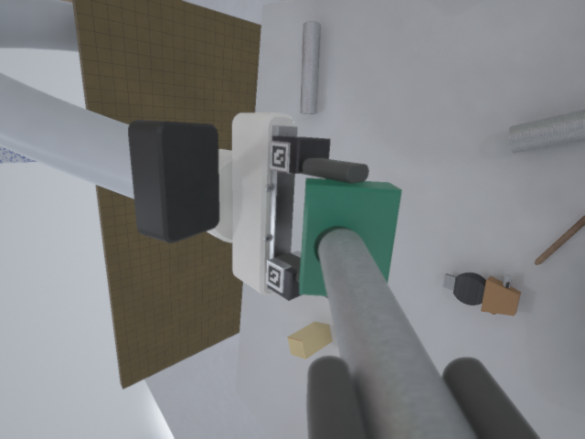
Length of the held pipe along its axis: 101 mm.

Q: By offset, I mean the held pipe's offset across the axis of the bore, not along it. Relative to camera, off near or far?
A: Near
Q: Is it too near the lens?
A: Yes
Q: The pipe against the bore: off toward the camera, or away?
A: toward the camera
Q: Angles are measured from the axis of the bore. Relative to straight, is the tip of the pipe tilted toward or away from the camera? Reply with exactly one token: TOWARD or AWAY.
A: TOWARD
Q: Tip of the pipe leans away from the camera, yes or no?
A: No
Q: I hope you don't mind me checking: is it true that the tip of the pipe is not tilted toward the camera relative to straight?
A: No
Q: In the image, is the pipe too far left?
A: No
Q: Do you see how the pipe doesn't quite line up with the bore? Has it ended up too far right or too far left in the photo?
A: It's ended up too far right.
